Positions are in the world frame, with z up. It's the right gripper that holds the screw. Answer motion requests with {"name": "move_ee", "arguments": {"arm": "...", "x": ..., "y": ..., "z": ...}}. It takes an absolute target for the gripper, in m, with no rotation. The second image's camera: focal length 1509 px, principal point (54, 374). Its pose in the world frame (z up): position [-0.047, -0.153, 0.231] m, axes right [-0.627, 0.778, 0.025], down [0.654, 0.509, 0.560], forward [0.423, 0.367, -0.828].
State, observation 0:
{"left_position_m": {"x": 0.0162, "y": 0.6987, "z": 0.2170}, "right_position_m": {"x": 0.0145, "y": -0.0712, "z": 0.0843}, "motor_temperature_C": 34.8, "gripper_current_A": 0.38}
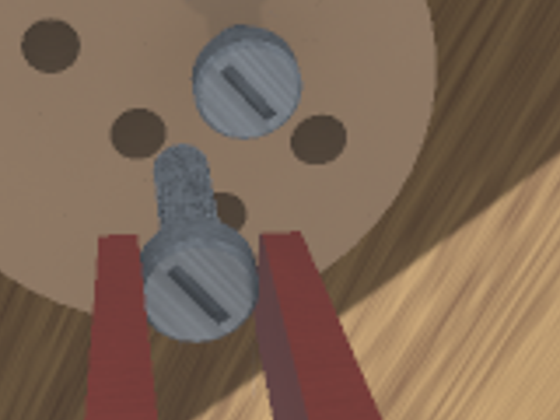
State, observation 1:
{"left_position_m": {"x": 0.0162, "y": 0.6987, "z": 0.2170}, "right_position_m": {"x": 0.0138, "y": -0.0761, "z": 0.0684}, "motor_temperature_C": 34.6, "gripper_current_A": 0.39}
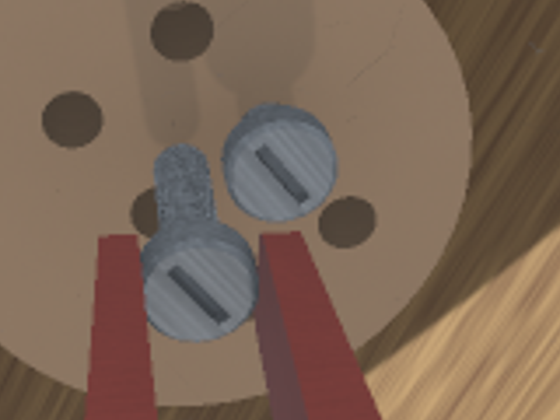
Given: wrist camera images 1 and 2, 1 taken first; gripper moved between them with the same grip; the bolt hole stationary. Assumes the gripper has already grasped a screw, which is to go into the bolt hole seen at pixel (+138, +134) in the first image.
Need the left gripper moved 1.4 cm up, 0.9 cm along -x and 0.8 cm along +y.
{"name": "move_ee", "arguments": {"arm": "left", "x": 0.0072, "y": 0.7067, "z": 0.2310}}
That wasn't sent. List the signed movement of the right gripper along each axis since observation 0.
{"x": -0.0007, "y": -0.0049, "z": -0.0159}
